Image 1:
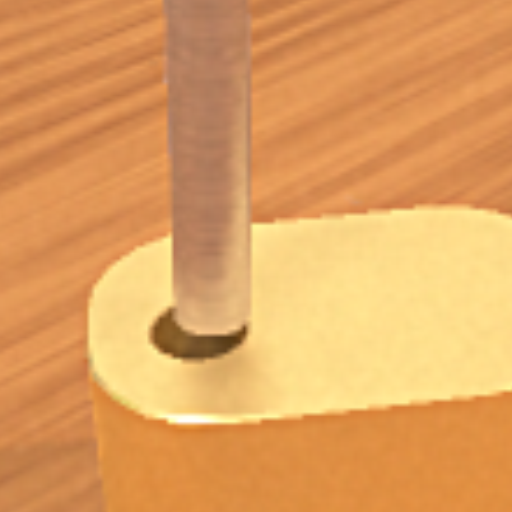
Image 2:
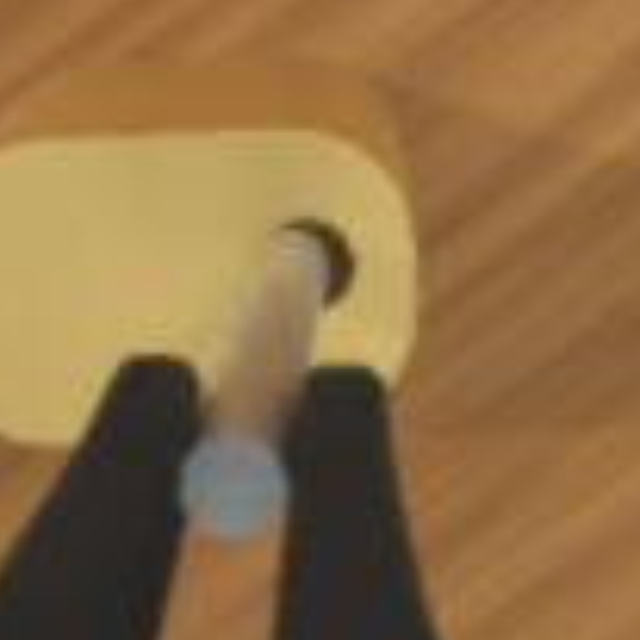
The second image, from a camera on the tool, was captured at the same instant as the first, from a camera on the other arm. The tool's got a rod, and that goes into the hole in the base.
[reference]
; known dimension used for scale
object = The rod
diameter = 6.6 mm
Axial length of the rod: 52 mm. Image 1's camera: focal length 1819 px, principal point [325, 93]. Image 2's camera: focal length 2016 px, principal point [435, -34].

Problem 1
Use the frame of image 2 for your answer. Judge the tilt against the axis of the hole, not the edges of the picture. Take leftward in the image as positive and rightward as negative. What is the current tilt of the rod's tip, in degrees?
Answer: -2.9°
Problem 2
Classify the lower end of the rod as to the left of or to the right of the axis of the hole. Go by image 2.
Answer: Left
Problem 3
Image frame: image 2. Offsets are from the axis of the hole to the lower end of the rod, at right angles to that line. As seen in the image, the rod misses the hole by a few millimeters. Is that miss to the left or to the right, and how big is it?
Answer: To the left, 1 mm
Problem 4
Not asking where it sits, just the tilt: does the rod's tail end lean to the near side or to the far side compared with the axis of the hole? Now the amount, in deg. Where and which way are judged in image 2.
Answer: Near side, 1.1 degrees
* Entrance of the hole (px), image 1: [198, 328]
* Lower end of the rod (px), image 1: [212, 311]
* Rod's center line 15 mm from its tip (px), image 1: [210, 164]
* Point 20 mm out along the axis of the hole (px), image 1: [181, 129]
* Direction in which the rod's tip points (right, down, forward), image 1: [-0.02, 0.86, 0.51]
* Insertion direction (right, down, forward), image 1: [0.03, 0.87, 0.50]
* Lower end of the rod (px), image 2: [290, 266]
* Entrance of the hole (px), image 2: [306, 267]
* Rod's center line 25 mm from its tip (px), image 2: [267, 354]
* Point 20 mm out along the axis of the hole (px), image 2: [303, 339]
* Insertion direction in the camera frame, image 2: [-0.05, -0.14, 0.99]
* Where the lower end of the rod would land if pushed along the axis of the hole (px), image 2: [291, 259]
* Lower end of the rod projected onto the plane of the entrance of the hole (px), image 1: [214, 332]
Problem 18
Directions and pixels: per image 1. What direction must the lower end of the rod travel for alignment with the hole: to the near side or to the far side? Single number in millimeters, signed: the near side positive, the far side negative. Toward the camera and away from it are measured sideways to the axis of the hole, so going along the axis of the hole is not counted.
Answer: -1
